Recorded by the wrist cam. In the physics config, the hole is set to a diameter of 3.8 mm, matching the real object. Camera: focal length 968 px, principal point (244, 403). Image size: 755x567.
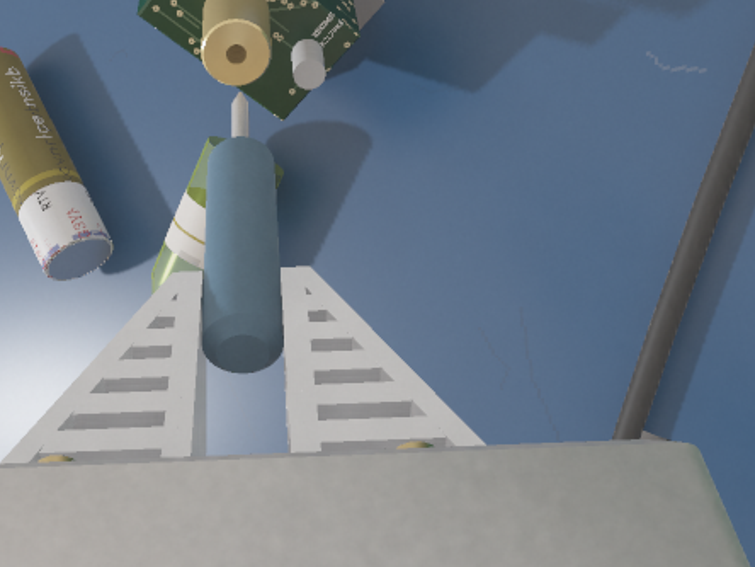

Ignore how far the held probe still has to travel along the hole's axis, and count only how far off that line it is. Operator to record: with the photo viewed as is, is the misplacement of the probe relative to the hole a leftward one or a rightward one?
Rightward

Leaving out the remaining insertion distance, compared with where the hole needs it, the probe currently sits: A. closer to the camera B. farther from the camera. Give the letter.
B

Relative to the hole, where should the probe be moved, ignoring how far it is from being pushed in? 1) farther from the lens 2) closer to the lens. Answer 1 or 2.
2

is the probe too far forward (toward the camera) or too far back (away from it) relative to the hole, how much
too far back, 3.7 mm
